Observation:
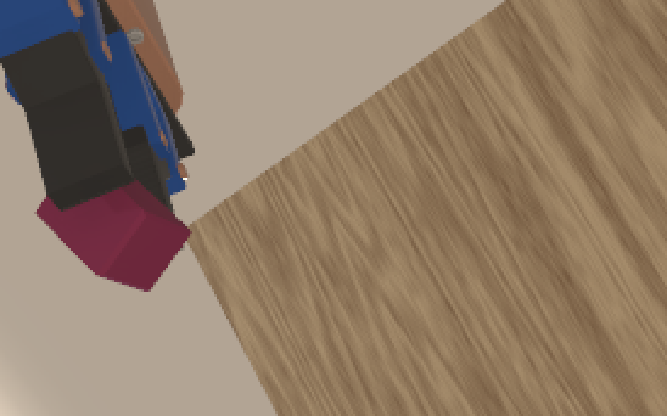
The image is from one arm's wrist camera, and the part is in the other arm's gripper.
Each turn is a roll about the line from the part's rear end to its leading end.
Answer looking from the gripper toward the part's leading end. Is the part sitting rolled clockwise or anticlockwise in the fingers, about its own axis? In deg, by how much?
Clockwise, 20°

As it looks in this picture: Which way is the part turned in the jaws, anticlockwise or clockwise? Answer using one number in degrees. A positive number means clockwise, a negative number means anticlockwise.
-20

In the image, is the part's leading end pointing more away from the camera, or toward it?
Toward

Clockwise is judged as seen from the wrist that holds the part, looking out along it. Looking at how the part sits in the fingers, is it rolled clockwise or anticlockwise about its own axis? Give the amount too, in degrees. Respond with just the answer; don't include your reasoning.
Clockwise, 20°
